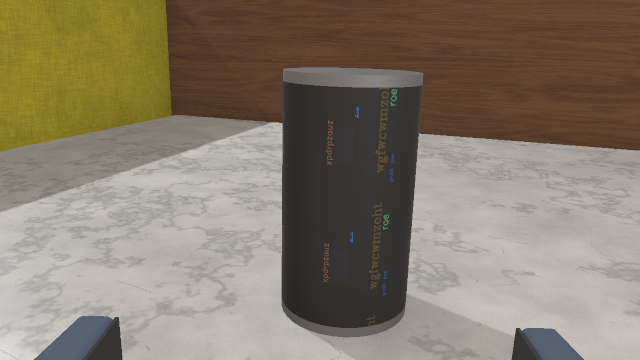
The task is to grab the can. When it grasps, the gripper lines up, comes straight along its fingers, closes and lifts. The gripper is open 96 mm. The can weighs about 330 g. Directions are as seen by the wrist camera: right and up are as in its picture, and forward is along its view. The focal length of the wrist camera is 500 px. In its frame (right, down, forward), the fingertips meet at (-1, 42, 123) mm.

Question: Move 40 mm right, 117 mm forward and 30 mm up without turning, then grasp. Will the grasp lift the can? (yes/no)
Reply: no

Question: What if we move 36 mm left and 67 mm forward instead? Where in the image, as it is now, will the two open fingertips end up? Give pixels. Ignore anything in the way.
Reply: (97, 286) and (349, 293)

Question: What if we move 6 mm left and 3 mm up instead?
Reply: (97, 334) and (487, 345)

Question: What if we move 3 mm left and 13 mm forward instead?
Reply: (130, 329) and (482, 338)

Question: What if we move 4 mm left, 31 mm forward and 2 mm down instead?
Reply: (147, 319) and (460, 328)
